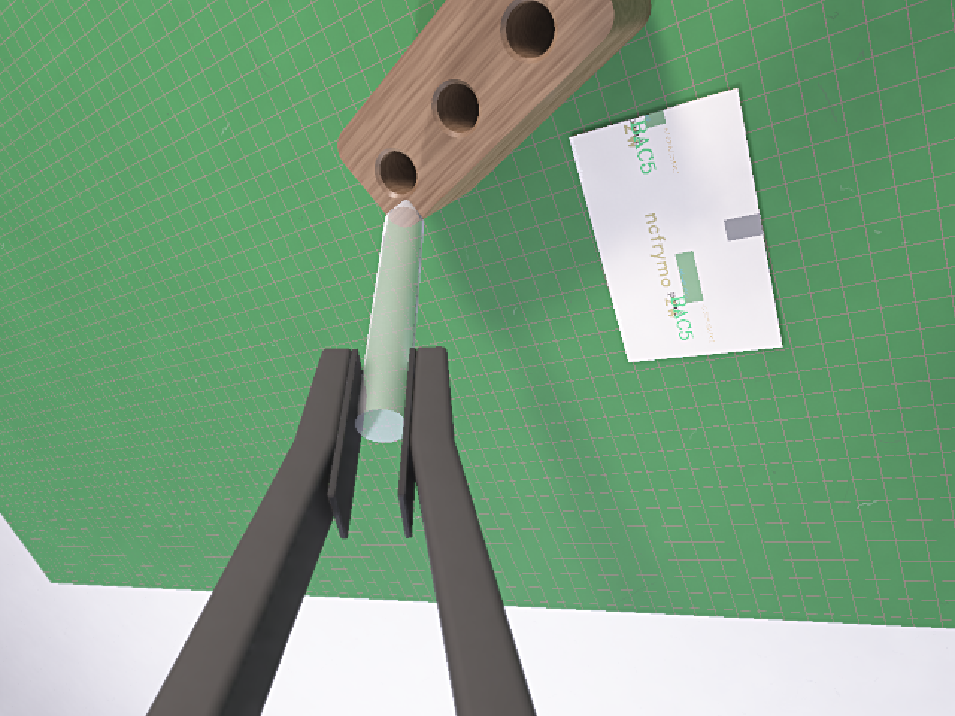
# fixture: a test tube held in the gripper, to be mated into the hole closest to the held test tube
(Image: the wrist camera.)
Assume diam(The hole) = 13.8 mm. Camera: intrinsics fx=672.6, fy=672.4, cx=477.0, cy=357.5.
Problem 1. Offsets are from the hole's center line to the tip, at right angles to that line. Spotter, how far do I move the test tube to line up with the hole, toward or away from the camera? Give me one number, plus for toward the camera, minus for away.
-3 mm
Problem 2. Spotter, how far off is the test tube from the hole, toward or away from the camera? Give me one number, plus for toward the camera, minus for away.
+3 mm
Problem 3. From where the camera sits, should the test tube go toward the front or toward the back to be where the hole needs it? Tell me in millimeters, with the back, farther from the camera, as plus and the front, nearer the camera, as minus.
+3 mm
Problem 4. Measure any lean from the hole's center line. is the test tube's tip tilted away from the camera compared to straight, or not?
yes
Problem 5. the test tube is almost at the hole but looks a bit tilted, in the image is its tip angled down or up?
its tip is angled up.
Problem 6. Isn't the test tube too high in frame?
No
